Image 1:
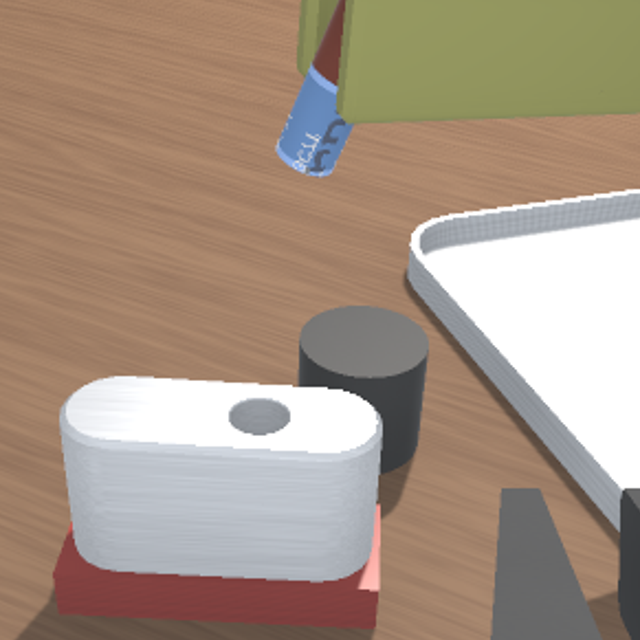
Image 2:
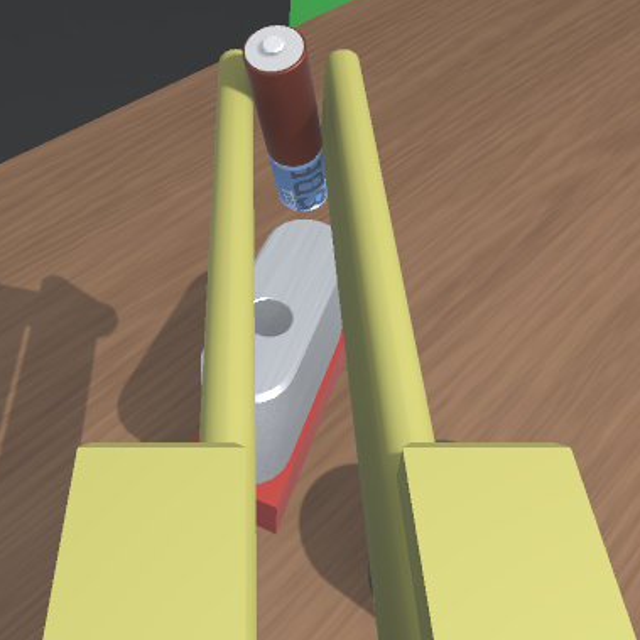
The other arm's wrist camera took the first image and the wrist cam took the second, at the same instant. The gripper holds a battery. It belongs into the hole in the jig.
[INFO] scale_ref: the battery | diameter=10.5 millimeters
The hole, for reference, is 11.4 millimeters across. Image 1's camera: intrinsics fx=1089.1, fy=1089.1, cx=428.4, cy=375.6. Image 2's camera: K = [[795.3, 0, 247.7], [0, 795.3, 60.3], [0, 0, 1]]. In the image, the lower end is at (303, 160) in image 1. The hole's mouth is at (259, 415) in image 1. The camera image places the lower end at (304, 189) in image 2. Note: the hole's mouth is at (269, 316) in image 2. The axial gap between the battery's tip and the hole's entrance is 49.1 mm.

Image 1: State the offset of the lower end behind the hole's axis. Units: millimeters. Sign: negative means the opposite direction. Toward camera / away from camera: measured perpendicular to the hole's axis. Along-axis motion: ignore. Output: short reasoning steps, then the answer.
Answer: Image 1: lower end at (303, 160), hole at (259, 415)
Image 2: lower end at (304, 189), hole at (269, 316)
Let g be the gap along the axis, d the offset away from image 1's camera, and s the offset to the right in image 1
s ≈ 7.1 mm
In image 1 it looks 44.3 mm out along the axis: 0.79 g + 0.61 d - 0.01 s = 44.3
In image 2 it looks 6.5 mm across the axis (right is positive): 0.96 d - 0.29 s = 6.5
Solving: g = 49.3 mm, d = 8.9 mm
=> 8.9
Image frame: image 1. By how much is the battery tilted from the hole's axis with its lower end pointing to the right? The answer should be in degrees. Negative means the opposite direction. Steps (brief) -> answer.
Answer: Lower end at (303, 160)
10 mm back along its center line: (325, 111)
If it were straight, that would be at (305, 105)
The difference has a component of 20.6 px to the right
At about 5.97 px/mm, that's 20.6 / 5.97 = 3.5 mm
Its top leans asin(3.5 / 10) = 20° that way, so its lower end points to the left
=> -20
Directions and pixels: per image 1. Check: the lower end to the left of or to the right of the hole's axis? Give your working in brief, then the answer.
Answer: Lower end at (303, 160), hole at (259, 415)
Gap along the axis ≈ 49.1 mm
Pushed straight in, it lands at (296, 388)
Its miss has a component of 36.7 px to the right
Scale that way ≈ 5.16 px/mm
Offset = 36.7 / 5.16 = 7.1 mm
=> Right
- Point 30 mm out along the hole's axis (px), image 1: (260, 280)
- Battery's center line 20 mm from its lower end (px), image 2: (292, 133)
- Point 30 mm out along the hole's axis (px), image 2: (270, 225)
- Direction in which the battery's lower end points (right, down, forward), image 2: [0.16, 0.63, 0.76]
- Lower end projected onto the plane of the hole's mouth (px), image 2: (296, 349)
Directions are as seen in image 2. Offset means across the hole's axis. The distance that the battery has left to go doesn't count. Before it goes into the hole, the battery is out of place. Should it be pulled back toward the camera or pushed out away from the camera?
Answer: Pushed out
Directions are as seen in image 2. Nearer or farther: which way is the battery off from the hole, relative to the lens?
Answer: Nearer
